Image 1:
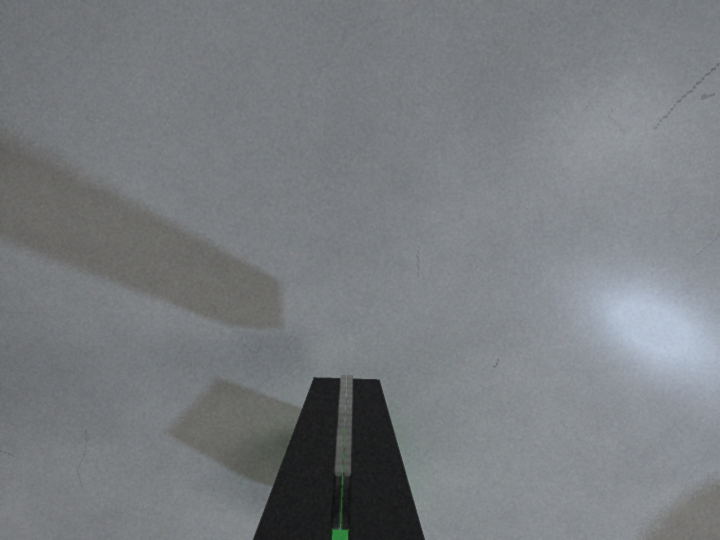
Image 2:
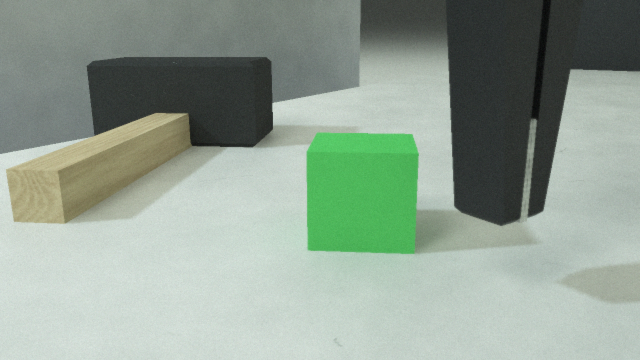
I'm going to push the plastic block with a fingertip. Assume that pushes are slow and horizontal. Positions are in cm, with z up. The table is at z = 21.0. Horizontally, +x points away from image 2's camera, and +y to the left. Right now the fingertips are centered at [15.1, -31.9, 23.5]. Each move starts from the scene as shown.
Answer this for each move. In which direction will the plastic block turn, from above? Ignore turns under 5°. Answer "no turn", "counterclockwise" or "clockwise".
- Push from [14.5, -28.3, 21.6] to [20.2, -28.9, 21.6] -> counterclockwise
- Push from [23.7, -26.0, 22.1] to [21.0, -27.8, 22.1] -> counterclockwise
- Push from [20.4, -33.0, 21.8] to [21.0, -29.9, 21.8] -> counterclockwise
